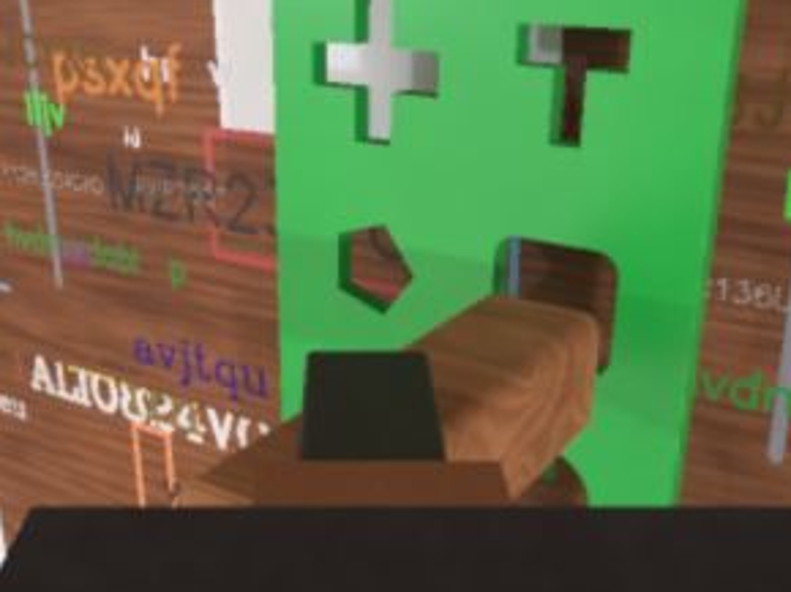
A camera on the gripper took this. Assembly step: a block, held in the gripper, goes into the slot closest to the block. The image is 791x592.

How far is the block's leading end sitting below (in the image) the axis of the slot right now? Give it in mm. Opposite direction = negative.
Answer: 2.8
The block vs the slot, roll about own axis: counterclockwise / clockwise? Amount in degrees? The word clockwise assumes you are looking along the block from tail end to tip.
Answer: 0°
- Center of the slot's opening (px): (551, 306)
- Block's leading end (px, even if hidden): (537, 360)
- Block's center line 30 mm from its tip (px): (445, 432)
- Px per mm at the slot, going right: 5.4
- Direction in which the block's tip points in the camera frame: [0.56, -0.30, 0.77]
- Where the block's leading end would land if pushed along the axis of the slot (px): (578, 327)
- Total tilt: 0°
